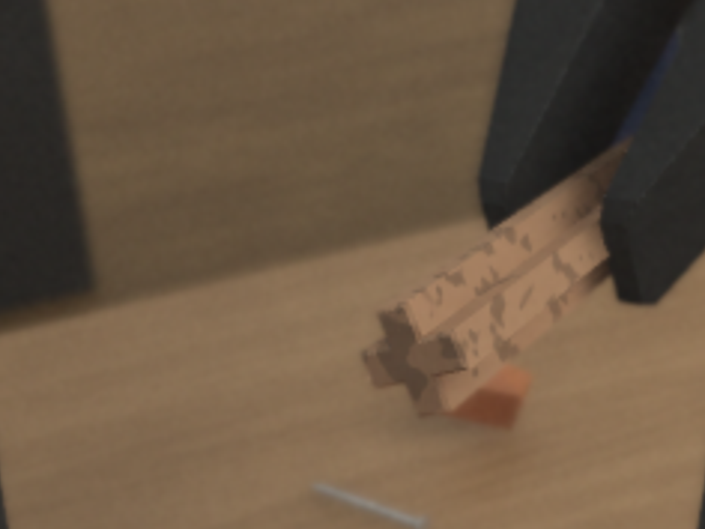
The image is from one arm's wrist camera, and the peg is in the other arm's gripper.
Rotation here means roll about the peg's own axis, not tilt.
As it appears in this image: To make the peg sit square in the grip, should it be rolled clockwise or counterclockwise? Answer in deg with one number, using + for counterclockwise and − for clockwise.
-23.3

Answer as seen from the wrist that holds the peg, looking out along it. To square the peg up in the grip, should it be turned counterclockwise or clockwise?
counterclockwise
